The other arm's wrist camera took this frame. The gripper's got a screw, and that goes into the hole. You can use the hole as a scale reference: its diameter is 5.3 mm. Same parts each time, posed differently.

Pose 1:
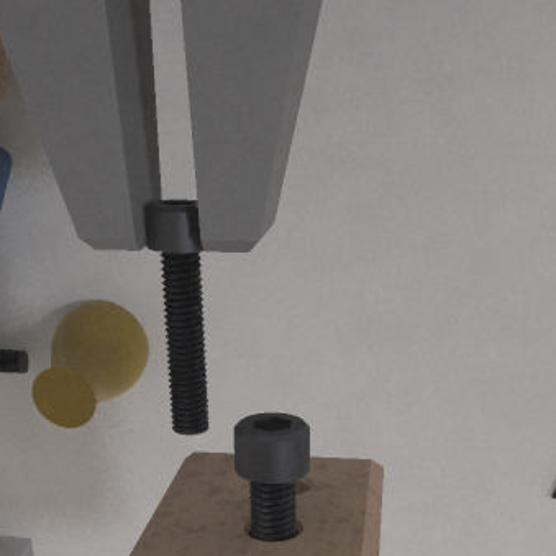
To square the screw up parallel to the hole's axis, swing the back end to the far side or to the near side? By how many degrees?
Near side, 0.2°
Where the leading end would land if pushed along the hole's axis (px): (191, 437)

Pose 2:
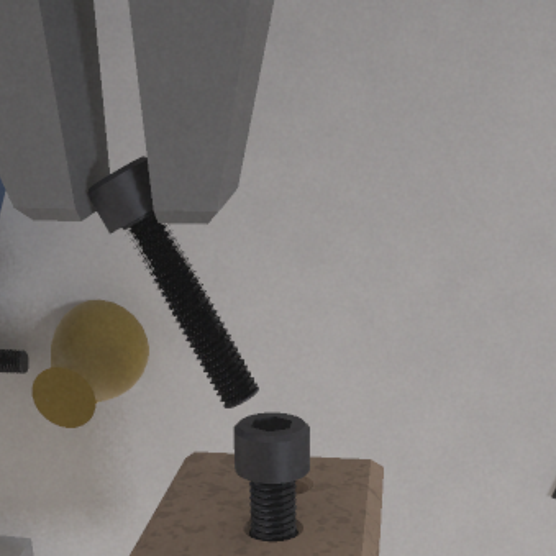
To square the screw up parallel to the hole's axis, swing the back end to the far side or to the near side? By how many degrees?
Near side, 3.5°
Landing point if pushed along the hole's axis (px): (244, 462)

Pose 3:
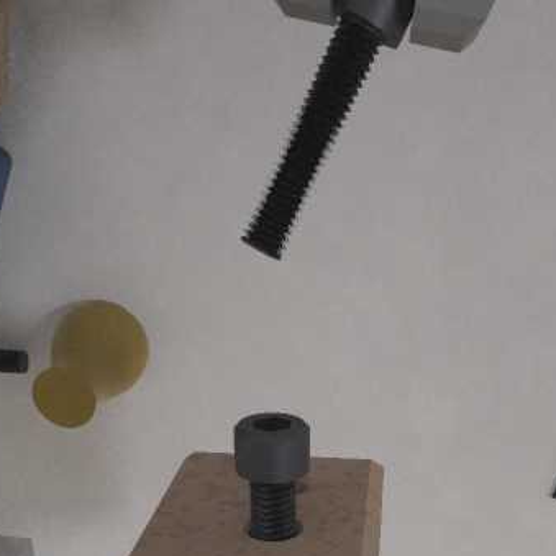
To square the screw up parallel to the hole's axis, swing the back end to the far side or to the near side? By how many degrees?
Near side, 5.2°
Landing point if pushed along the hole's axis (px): (265, 472)

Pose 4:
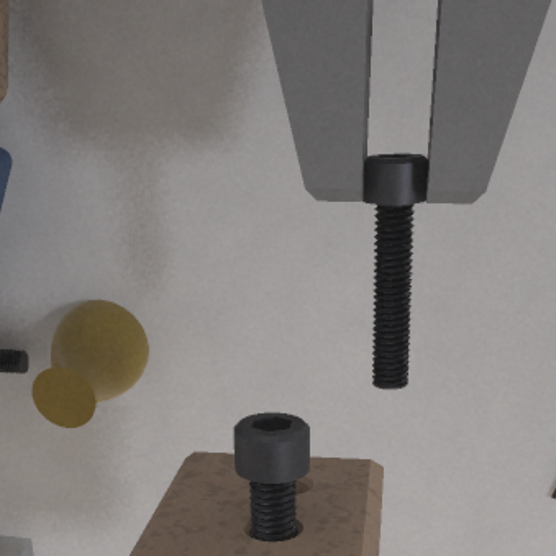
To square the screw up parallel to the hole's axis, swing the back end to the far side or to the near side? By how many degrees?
0.0°
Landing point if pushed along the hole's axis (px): (387, 426)

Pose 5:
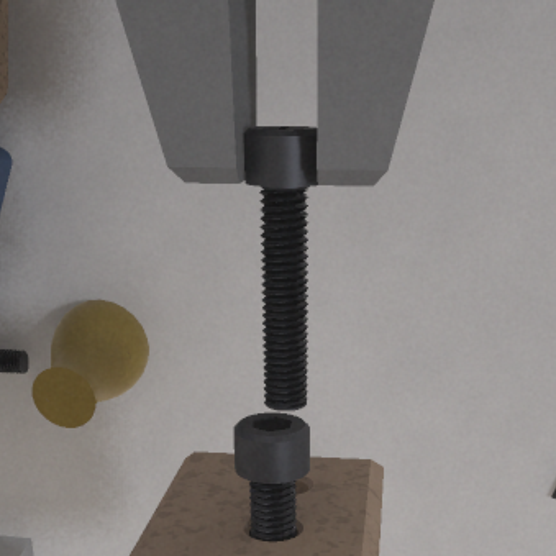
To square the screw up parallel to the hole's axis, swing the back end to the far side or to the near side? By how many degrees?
0.0°
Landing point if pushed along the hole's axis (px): (286, 483)

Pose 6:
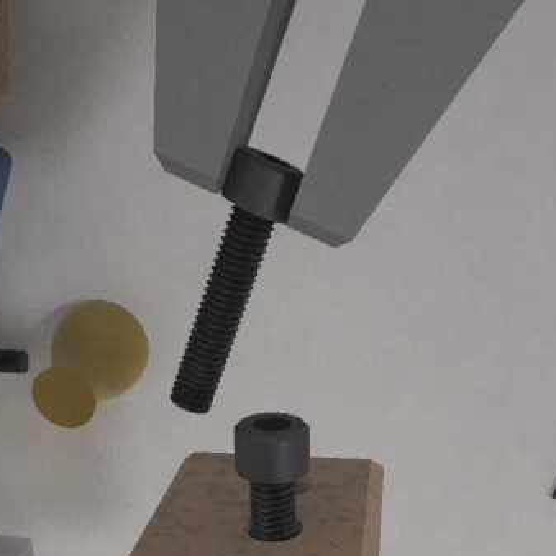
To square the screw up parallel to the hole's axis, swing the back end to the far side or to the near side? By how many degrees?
Far side, 3.4°
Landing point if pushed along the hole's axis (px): (194, 474)

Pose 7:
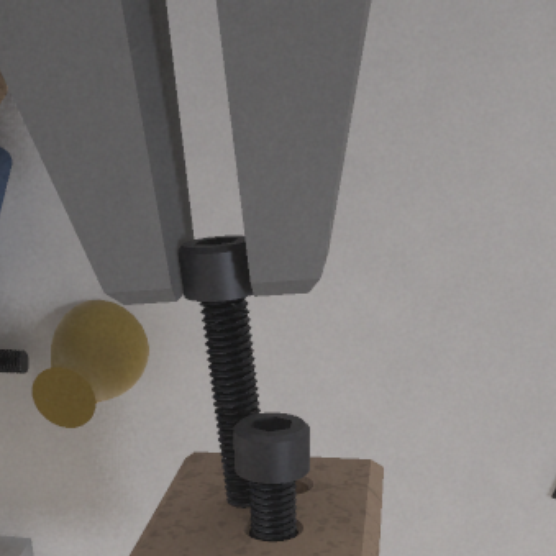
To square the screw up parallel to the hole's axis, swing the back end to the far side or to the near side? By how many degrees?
Near side, 0.8°
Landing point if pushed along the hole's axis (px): (248, 502)
